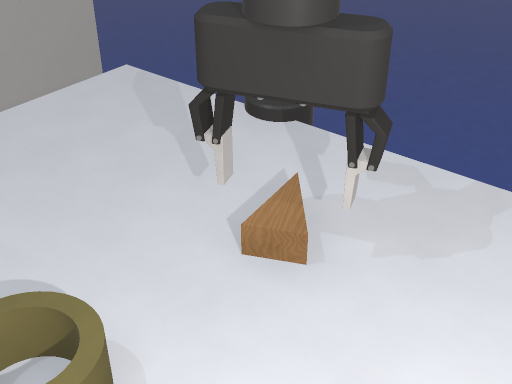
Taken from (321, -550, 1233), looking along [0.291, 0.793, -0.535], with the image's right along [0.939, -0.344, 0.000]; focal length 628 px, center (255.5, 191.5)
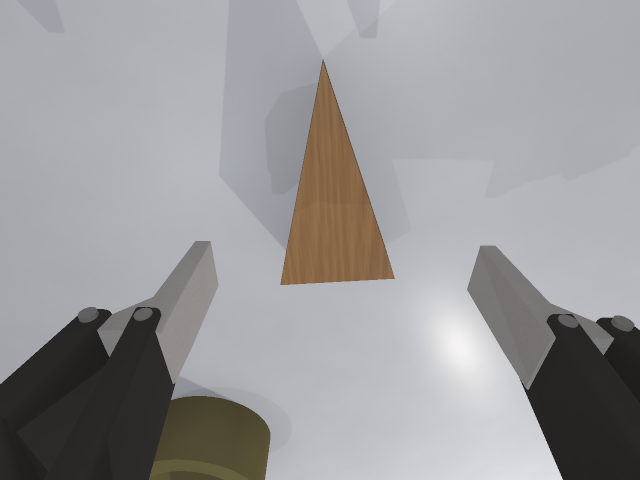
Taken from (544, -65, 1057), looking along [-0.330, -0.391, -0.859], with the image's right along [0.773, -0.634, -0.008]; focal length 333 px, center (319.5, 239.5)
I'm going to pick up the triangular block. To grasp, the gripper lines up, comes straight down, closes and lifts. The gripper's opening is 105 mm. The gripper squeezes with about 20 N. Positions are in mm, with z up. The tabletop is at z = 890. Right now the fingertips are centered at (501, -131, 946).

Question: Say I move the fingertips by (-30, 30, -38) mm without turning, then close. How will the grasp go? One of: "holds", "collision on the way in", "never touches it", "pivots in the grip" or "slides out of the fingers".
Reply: collision on the way in

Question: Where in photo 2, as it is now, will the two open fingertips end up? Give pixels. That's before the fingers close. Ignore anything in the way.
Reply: (150, 213) and (360, 216)

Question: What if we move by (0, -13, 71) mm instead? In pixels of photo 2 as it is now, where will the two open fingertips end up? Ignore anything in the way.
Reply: (172, 470) and (613, 477)

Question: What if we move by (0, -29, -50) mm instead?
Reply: (277, 246) and (462, 249)

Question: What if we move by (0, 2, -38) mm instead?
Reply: (232, 218) and (441, 221)

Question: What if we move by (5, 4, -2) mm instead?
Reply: (216, 249) and (478, 253)

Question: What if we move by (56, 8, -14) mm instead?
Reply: (307, 153) and (585, 157)

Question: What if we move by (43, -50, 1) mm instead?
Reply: (371, 288) and (621, 292)

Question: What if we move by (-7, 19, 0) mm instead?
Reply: (167, 242) and (435, 247)
